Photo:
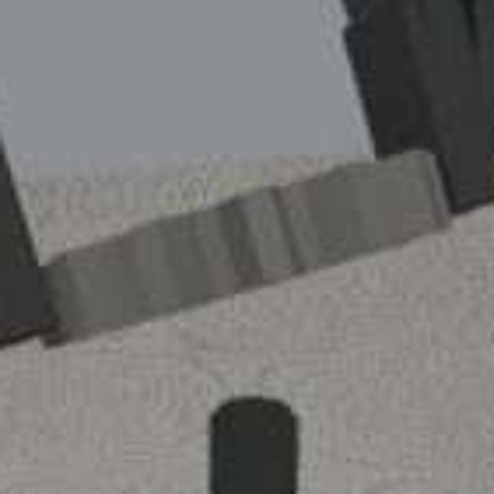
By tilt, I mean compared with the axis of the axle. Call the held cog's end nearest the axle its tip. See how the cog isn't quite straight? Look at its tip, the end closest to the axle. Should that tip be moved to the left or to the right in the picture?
Left
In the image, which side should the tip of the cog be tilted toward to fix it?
Left
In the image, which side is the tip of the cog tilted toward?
Right
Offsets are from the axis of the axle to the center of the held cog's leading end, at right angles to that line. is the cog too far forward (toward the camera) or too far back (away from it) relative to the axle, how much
too far back, 4.7 mm
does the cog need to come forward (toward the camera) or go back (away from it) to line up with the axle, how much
forward, 4.7 mm
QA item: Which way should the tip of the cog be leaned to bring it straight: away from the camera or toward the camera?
The tip should be leaned 9° away from the camera.
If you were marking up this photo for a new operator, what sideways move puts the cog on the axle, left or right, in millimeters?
Right, 0.6 mm
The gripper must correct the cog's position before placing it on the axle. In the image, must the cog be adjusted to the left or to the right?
To the right
